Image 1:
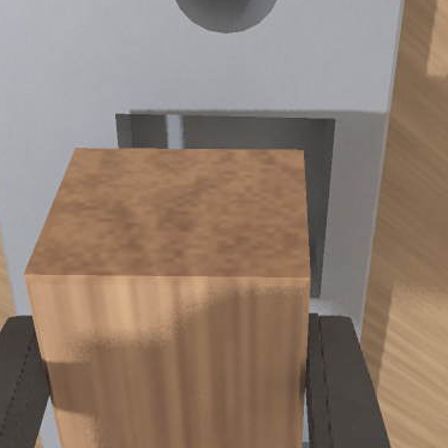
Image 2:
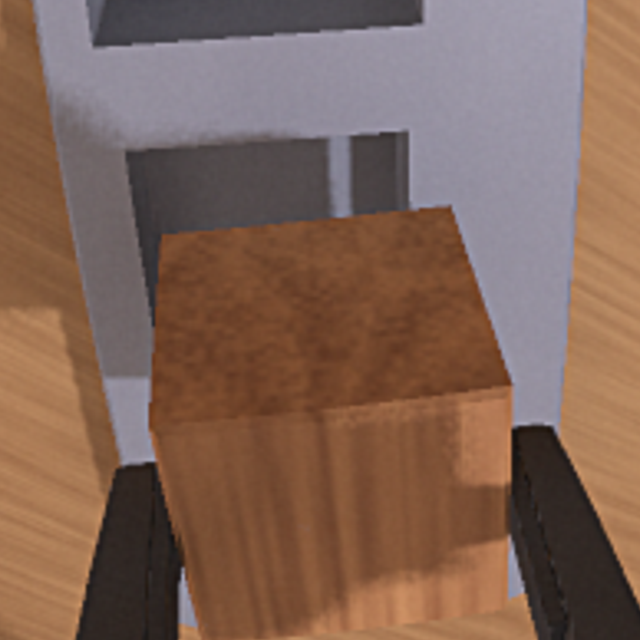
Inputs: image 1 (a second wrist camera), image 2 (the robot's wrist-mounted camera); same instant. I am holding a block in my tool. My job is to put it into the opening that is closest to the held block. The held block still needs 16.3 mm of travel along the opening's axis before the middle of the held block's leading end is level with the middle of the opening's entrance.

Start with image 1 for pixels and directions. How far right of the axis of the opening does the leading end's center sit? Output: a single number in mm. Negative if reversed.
-5.6
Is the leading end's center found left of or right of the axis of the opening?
left
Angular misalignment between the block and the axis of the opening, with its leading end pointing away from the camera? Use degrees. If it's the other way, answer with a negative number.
-1
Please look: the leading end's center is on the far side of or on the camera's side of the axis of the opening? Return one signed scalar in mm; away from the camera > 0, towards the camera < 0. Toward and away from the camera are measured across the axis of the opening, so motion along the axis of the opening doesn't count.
-2.1
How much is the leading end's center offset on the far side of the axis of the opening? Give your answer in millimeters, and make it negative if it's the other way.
-2.1
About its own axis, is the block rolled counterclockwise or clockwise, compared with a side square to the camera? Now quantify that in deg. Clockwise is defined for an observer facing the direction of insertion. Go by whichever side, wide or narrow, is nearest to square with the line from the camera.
counterclockwise, 9 deg
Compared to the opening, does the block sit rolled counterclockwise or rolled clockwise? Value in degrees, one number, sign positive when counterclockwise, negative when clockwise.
1
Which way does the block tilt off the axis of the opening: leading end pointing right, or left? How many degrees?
right, 1 deg
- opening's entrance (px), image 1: (225, 213)
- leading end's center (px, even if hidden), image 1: (195, 243)
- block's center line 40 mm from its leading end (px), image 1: (175, 381)
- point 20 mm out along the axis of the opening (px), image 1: (222, 265)
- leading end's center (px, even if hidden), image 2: (317, 331)
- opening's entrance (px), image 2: (276, 258)
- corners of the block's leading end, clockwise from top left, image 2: (169, 236), (443, 207), (449, 411), (206, 438)
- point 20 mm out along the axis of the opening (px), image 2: (280, 336)
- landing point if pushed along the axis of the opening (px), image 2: (311, 269)
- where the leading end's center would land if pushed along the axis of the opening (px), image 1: (199, 202)
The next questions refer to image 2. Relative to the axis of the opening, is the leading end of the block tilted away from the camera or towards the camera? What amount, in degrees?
away, 1 deg
